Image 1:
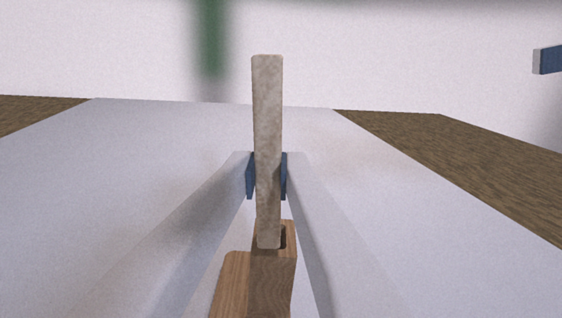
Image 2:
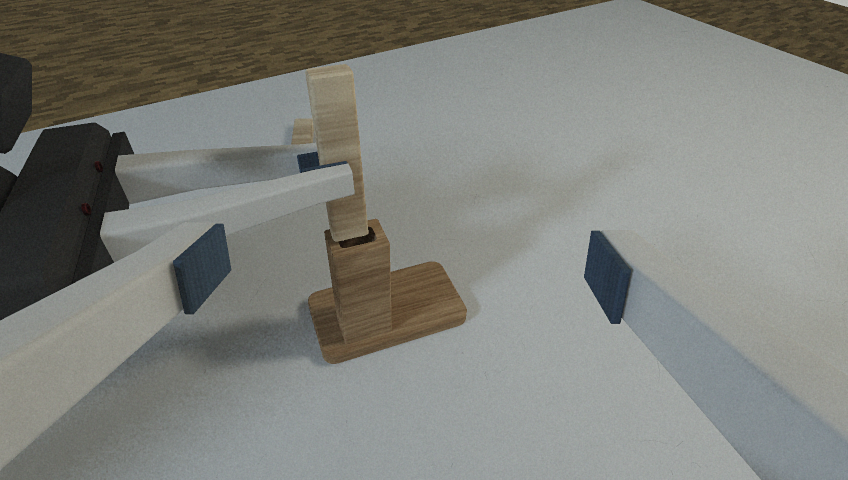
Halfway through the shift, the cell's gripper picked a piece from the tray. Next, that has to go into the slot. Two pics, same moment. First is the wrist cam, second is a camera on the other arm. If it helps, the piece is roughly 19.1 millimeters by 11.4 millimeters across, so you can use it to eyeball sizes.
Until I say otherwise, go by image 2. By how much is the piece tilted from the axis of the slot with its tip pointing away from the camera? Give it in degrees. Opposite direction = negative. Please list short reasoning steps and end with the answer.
Tip at (349, 233)
50 mm back along its center line: (338, 150)
If it were straight, that would be at (341, 154)
The difference has a component of 4.4 px further from the camera
At about 1.18 px/mm, that's 4.4 / 1.18 = 3.7 mm
Its top leans asin(3.7 / 50) = 4° that way, so its tip points nearer to the camera
Final answer: -4
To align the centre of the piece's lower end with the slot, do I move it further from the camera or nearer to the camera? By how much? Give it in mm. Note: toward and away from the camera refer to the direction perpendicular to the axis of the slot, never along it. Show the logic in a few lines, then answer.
Image 2: tip at (349, 233), slot at (356, 237)
Image 1: tip at (269, 236), slot at (274, 235)
Let g be the gap along the axis, d the offset away from image 2's camera, and s the offset to the right in image 2
s ≈ -3.5 mm
In image 2 it looks 2.4 mm out along the axis: 0.73 g + 0.68 d + 0.01 s = 2.4
In image 1 it looks -2.5 mm across the axis (right is positive): -0.99 d + 0.16 s = -2.5
Solving: g = 1.5 mm, d = 2.0 mm
Final answer: 2.0 mm nearer
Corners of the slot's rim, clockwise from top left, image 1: (263, 222), (285, 224), (286, 249), (261, 248)
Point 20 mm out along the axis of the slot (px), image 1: (277, 203)
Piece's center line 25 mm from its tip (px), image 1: (269, 195)
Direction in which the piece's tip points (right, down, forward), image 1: [-0.01, 0.92, 0.40]
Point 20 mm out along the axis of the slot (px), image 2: (354, 208)
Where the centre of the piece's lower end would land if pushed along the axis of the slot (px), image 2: (349, 235)
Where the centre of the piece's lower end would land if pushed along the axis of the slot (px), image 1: (269, 238)
